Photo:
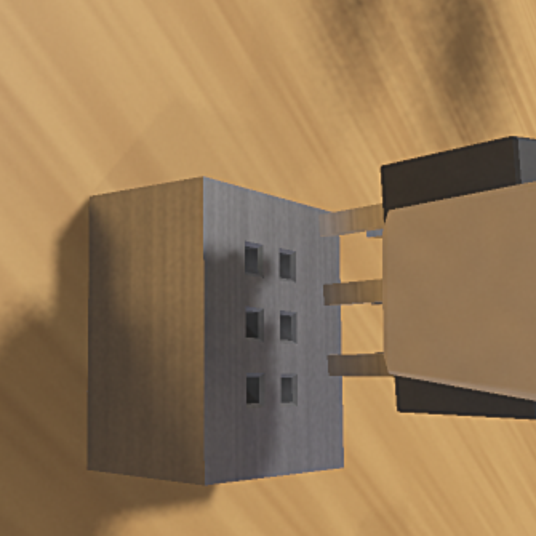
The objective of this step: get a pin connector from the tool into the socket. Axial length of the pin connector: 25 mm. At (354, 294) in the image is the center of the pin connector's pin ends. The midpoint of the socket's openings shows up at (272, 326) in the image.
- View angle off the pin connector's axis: 51 degrees
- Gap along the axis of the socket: 11 mm
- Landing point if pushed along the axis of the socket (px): (271, 299)
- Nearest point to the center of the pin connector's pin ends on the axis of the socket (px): (355, 324)
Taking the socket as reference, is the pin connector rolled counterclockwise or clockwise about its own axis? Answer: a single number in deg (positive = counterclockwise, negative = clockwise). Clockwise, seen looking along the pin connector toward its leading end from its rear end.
3
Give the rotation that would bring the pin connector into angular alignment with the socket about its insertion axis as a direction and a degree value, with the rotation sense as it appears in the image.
clockwise 3 deg
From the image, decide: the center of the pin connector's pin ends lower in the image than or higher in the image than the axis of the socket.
Higher
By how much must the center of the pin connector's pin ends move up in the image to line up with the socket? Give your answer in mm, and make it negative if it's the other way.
-3
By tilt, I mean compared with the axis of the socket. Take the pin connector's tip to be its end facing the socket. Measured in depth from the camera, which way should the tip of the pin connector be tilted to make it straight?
Toward the camera
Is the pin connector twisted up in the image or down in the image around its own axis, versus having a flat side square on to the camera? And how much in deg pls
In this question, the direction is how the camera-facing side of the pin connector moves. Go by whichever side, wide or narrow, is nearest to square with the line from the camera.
3 degrees up
